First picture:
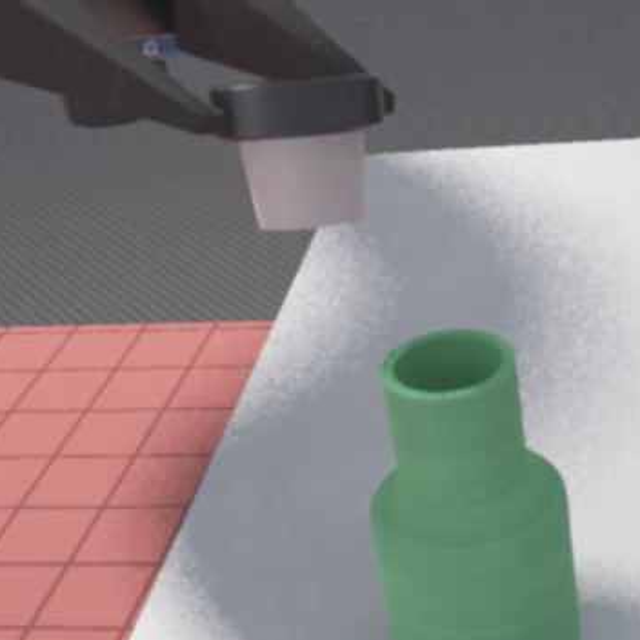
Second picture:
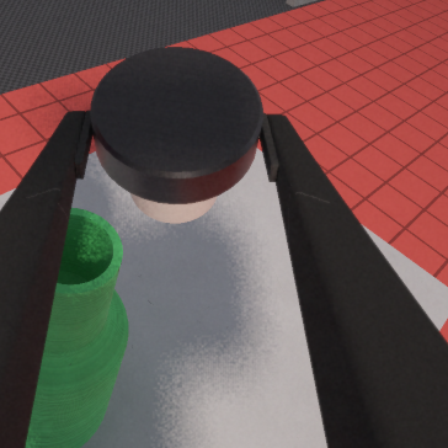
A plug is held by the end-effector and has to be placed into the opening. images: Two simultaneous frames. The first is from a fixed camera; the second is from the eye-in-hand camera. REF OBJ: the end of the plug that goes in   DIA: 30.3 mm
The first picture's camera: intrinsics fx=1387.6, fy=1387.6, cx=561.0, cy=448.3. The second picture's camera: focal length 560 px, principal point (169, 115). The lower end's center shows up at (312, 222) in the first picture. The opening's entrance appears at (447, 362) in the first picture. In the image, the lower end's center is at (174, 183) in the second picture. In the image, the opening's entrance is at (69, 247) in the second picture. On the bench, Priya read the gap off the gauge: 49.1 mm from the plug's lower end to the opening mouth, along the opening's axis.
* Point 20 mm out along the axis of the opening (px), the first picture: (438, 299)
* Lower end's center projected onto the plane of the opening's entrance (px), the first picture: (345, 386)
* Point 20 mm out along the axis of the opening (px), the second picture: (76, 208)
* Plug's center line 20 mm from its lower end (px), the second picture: (175, 141)
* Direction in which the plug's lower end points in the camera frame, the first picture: [0.08, 0.96, 0.28]

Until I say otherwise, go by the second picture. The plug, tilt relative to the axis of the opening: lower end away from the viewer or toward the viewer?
Away

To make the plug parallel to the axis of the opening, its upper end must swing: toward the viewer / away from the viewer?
Away

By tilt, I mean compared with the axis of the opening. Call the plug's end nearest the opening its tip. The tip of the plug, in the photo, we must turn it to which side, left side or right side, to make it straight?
left

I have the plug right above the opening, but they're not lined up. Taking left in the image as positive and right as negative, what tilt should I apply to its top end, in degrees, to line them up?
-10°
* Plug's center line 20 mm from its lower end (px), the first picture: (302, 142)
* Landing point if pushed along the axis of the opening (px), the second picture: (142, 285)

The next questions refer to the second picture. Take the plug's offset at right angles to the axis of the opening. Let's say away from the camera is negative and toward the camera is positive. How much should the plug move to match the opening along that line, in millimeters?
-9 mm

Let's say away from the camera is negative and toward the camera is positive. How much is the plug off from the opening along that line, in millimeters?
+9 mm
